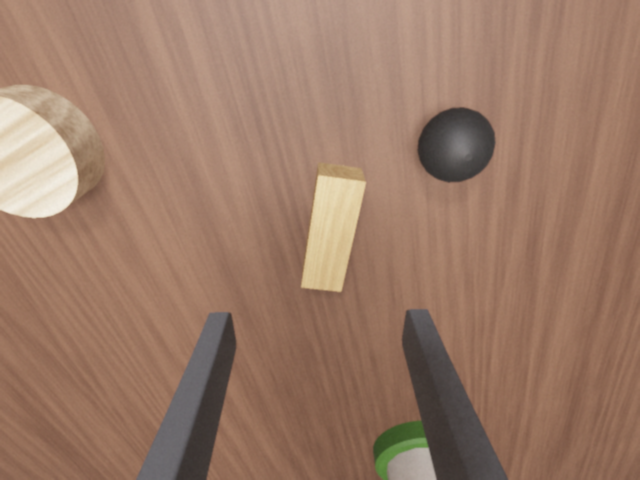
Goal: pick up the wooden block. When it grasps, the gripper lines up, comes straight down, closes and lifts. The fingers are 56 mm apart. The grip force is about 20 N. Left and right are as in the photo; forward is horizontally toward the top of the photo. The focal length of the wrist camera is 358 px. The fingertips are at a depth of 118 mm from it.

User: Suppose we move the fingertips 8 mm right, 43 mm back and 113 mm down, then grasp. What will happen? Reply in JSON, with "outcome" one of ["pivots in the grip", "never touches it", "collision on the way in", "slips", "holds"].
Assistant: {"outcome": "holds"}
